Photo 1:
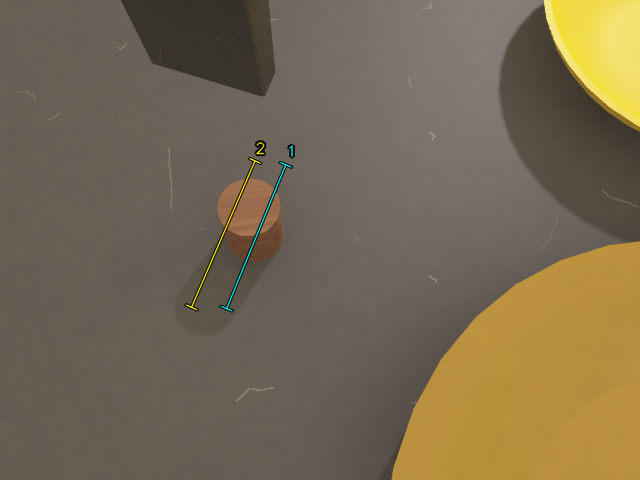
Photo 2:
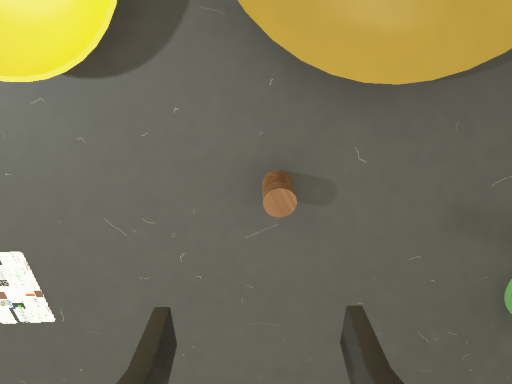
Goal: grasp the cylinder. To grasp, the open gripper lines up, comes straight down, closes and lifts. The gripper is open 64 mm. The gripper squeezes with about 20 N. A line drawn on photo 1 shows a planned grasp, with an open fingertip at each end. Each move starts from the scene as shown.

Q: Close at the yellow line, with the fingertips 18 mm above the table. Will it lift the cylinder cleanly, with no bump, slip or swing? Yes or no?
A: Yes

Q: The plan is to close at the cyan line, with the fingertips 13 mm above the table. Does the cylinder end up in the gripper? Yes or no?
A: Yes
